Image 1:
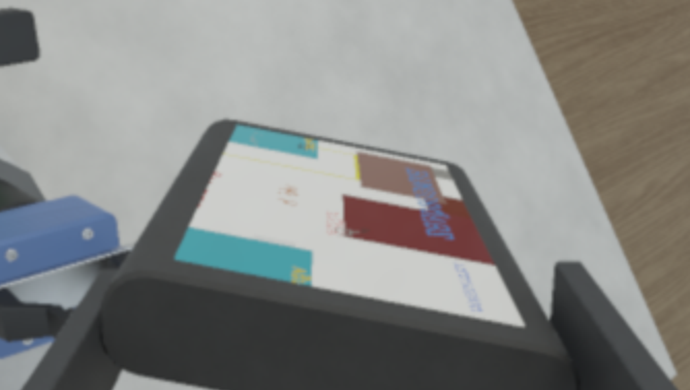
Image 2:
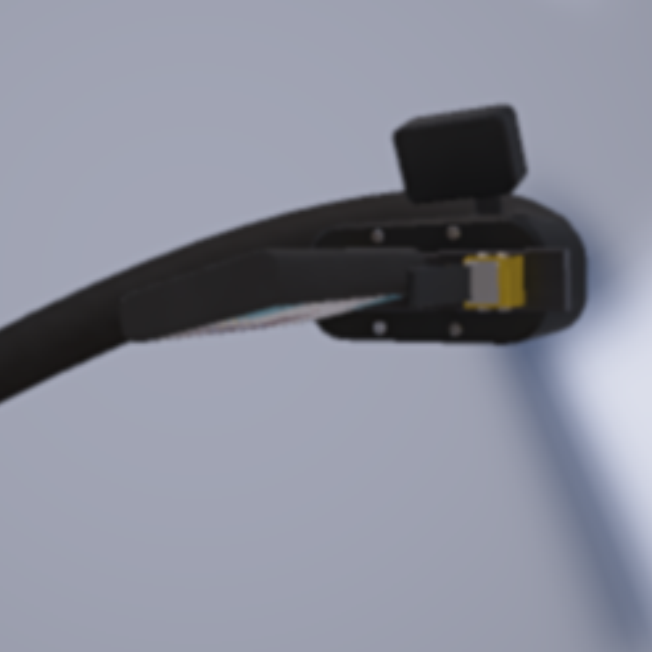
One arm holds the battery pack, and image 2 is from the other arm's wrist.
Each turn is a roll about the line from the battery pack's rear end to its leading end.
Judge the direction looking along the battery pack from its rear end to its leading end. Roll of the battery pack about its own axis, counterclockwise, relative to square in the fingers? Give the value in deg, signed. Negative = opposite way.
-13
